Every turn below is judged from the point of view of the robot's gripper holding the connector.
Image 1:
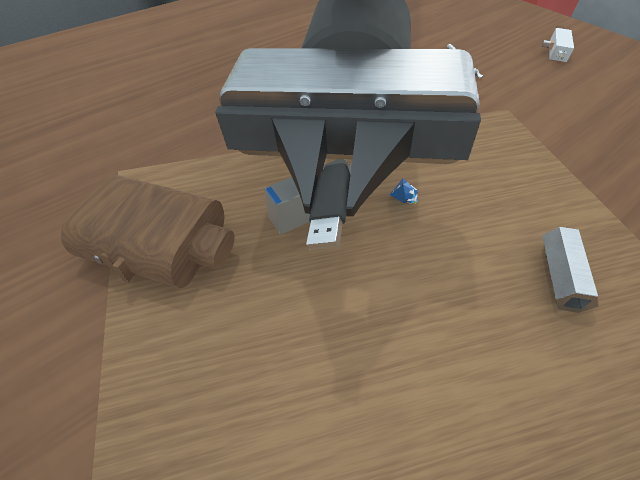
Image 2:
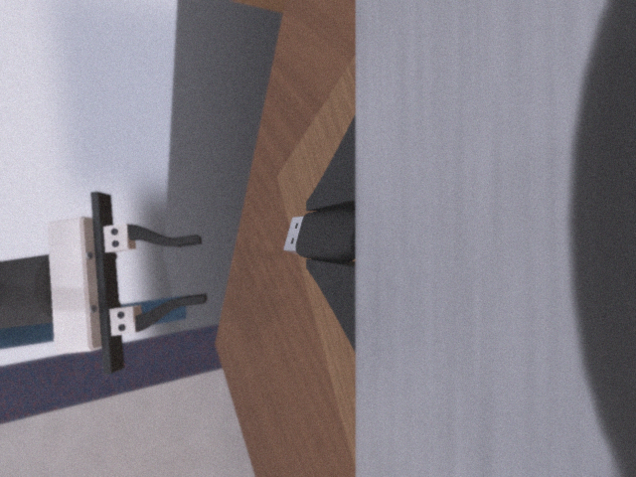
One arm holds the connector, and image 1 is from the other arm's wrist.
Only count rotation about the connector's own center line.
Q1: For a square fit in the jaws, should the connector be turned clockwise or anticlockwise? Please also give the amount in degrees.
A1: Anticlockwise, 17°
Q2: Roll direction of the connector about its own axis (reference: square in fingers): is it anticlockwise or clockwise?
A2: Clockwise
